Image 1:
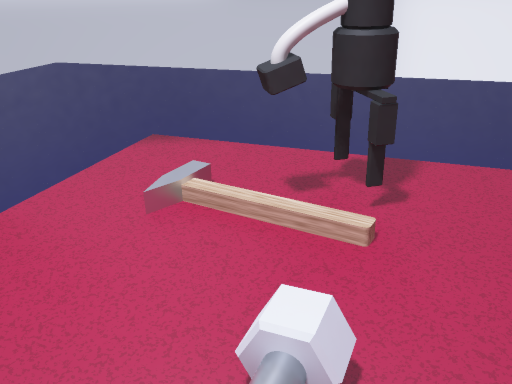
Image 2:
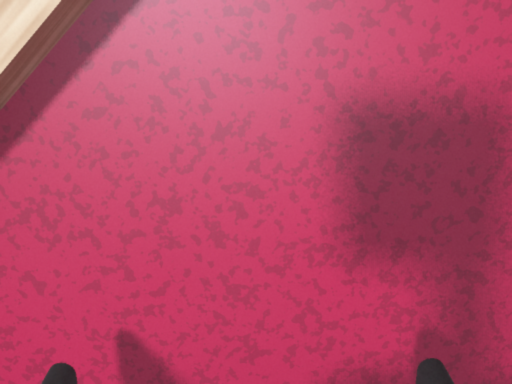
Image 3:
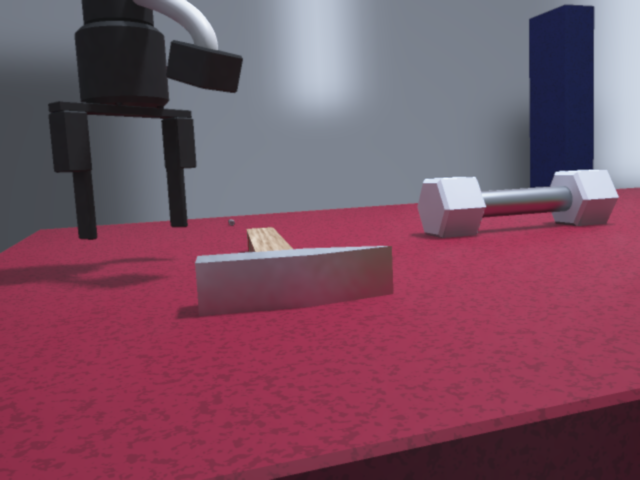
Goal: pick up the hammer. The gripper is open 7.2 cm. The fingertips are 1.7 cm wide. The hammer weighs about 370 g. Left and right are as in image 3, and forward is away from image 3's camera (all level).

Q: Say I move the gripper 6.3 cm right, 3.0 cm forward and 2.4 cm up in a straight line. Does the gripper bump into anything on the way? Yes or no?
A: No
